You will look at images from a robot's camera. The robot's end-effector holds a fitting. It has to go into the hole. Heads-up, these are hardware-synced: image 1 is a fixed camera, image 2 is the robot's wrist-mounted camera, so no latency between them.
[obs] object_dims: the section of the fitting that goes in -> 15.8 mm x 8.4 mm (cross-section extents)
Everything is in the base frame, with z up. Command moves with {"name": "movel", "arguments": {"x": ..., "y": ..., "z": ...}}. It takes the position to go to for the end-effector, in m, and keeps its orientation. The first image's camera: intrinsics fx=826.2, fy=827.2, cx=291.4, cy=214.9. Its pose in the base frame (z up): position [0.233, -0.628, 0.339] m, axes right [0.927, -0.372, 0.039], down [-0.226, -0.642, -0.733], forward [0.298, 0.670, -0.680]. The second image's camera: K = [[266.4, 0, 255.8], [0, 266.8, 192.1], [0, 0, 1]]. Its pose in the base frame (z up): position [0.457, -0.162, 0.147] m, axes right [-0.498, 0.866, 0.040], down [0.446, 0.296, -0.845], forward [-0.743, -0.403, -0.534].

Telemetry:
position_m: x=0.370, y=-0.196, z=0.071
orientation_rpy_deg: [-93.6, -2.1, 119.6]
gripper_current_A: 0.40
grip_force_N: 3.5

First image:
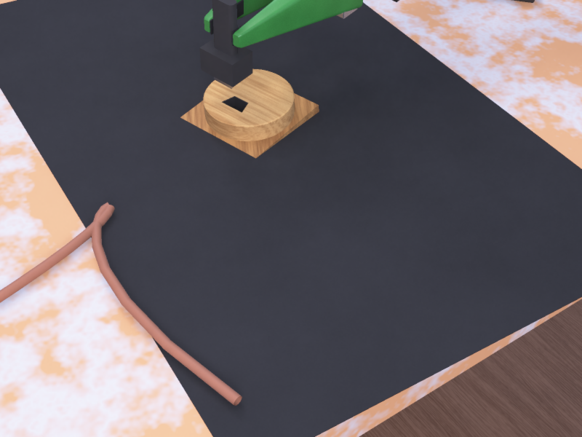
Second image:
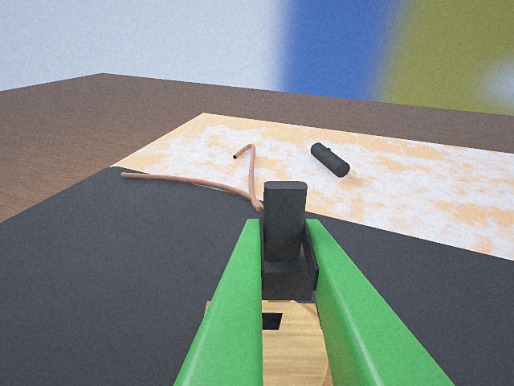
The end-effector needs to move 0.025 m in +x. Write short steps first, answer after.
Now at x=0.370, y=-0.196, z=0.071
Move by x=0.025, y=0.000, z=0.000
x: 0.370 + 0.025 = 0.395
y: -0.196 + 0.000 = -0.196
z: 0.071 + 0.000 = 0.071
Answer: {"name": "movel", "arguments": {"x": 0.395, "y": -0.196, "z": 0.071}}

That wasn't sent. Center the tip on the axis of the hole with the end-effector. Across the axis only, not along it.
{"name": "movel", "arguments": {"x": 0.374, "y": -0.200, "z": 0.071}}

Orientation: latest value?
[-93.6, -2.1, 119.6]
